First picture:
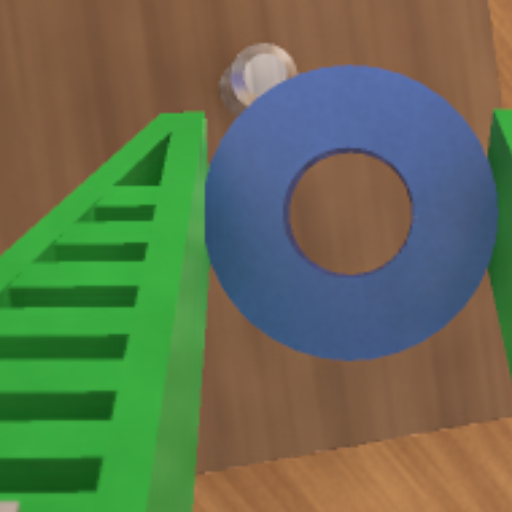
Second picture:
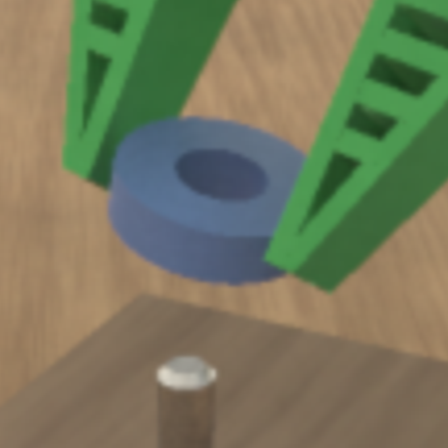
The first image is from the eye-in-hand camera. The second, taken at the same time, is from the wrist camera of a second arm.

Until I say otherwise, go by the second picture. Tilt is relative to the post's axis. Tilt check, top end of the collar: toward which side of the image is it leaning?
Right

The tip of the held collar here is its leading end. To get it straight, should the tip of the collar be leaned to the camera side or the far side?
Lean it 9.8° to the camera side.

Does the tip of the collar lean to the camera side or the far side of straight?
It leans to the far side, by 9.8°.

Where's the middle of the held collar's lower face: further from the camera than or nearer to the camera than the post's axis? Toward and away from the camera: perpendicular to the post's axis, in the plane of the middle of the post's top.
further

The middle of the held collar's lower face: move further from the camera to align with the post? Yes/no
no

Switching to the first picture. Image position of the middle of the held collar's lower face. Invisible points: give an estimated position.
[350, 213]

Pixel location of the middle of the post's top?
[265, 76]

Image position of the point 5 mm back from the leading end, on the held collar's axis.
[348, 213]

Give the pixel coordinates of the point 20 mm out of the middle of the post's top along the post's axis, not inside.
[297, 51]

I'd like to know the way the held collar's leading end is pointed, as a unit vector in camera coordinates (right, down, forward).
[0.10, 0.01, 0.99]

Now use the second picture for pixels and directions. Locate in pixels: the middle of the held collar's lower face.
[211, 223]

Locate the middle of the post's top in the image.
[186, 365]

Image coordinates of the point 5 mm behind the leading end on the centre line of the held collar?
[218, 188]

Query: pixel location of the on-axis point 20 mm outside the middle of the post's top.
[187, 203]

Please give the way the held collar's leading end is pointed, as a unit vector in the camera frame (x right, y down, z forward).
[-0.14, 0.67, 0.73]

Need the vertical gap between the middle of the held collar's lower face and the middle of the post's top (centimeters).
1.13 cm

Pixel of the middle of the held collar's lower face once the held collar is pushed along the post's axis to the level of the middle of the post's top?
[209, 309]

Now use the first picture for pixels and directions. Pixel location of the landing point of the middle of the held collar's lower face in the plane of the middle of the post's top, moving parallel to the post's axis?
[327, 210]

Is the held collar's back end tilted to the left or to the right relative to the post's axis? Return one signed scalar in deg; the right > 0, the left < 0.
-13.7

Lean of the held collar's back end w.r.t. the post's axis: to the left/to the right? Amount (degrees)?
left, 13.7 deg
